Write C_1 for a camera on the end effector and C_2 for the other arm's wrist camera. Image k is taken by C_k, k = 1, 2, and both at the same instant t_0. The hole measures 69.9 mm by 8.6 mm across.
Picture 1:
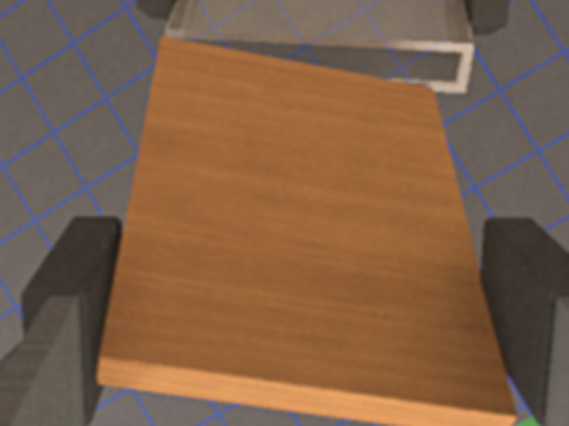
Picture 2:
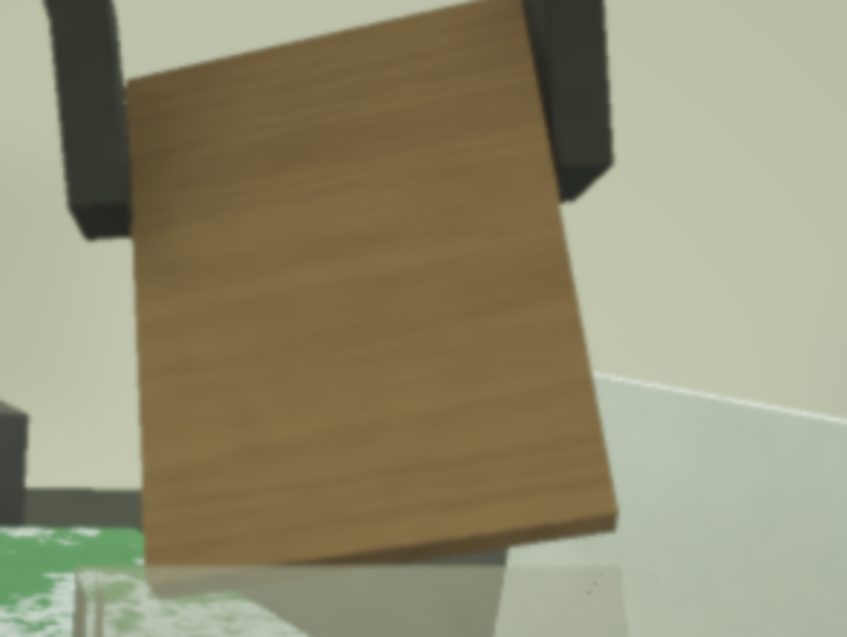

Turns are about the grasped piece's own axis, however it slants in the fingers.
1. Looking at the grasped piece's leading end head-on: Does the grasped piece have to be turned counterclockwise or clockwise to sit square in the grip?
clockwise

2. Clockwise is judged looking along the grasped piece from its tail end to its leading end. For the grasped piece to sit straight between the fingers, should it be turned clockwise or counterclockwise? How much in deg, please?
12 deg counterclockwise
